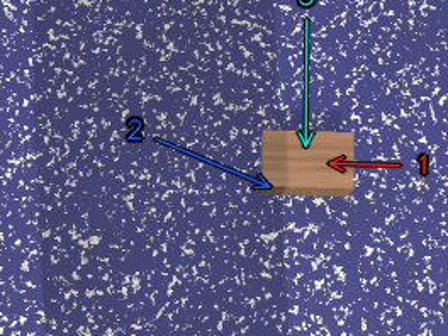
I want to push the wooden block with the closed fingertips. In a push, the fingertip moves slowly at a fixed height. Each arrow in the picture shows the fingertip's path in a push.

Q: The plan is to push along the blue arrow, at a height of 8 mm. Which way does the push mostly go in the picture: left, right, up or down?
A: right

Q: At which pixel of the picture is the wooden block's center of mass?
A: (305, 164)

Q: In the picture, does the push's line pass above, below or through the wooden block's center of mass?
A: Below it

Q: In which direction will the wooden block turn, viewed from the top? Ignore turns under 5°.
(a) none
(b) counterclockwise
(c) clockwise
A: b
